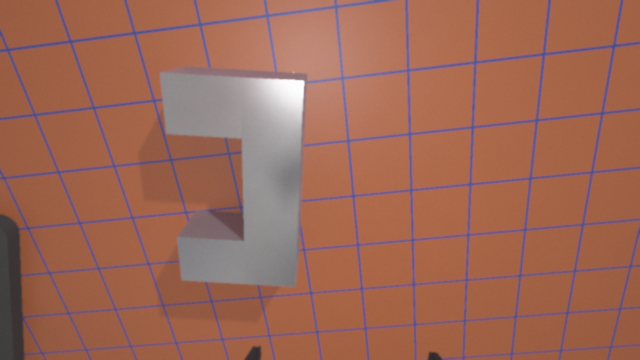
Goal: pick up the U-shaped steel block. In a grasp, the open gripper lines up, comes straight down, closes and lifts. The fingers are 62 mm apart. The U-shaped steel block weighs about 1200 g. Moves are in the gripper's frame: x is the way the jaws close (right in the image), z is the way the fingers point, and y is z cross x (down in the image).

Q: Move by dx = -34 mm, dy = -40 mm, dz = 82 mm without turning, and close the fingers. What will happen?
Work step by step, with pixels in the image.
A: Open fingertips: (221, 168) and (335, 172)
Their height above the table: 12 mm
Way in: clear.
The fingers overlap it by 19 mm from their tips.
Width at the pads: 27 mm
Once gripped, the pads press on it head-on.
Weight: about 1200 g
Center of mass: (252, 181), 13 mm horizontally from the middle of where it's gripped
The pads can hold that.
Answer: It's held firmly, and lifts cleanly.
